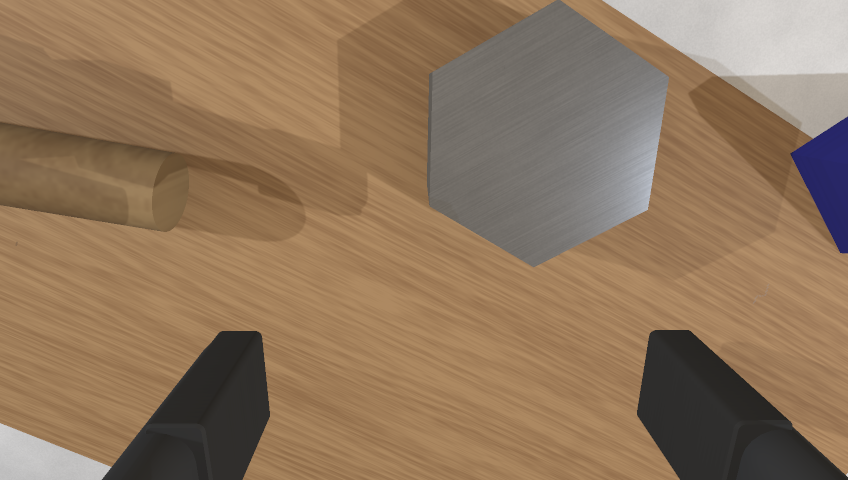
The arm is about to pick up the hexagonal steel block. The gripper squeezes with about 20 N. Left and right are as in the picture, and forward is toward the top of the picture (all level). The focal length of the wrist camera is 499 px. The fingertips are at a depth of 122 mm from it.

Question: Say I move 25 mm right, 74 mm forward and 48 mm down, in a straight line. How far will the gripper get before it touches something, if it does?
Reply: All the way

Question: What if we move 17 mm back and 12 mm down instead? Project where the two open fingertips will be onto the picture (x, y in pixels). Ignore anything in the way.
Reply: (285, 405) and (614, 404)

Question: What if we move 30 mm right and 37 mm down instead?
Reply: (397, 308) and (685, 307)

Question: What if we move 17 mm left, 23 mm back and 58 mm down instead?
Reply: (271, 342) and (519, 341)

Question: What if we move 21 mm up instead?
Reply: (237, 434) and (686, 431)

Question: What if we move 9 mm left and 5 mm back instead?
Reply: (230, 395) and (601, 393)

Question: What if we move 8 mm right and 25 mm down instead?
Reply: (318, 326) and (630, 325)

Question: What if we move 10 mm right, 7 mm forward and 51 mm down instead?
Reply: (338, 273) and (609, 273)
